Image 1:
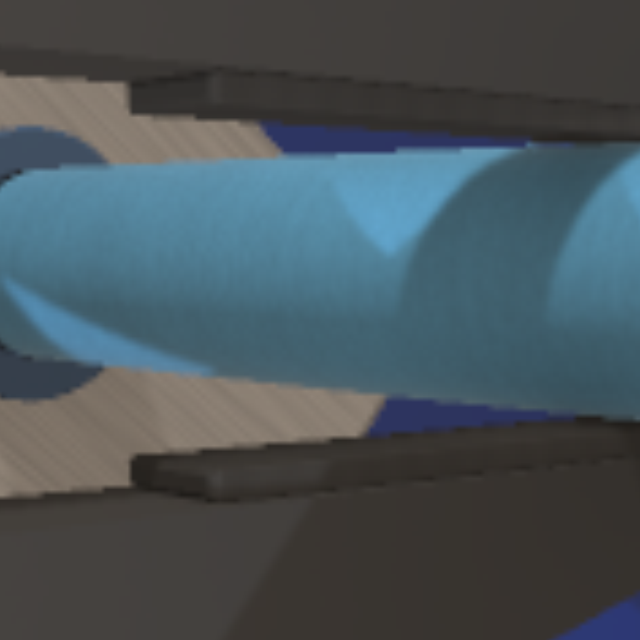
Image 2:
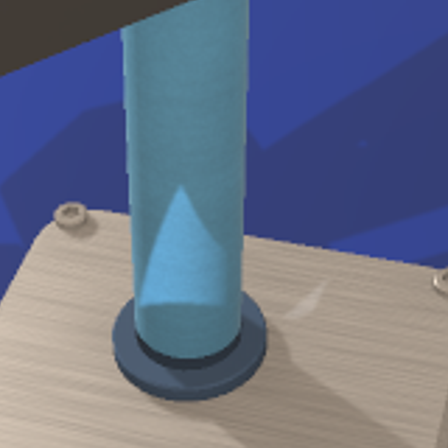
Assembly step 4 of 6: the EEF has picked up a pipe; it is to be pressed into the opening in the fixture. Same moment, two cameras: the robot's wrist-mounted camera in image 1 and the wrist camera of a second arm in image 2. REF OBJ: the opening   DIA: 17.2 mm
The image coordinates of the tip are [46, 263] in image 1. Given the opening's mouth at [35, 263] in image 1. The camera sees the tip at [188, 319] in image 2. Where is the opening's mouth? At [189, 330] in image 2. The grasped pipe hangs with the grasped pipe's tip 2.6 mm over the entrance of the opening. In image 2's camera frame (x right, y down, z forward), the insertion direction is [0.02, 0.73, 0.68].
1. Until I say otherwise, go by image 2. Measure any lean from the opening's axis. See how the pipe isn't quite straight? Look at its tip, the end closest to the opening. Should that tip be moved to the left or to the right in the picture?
Right
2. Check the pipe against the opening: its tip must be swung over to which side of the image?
Right
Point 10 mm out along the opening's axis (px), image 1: [81, 263]
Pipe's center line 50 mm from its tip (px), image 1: [368, 273]
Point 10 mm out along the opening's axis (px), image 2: [185, 286]
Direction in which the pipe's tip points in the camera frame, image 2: [-0.02, 0.74, 0.68]
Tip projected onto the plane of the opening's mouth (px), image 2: [189, 330]
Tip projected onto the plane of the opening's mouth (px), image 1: [35, 263]
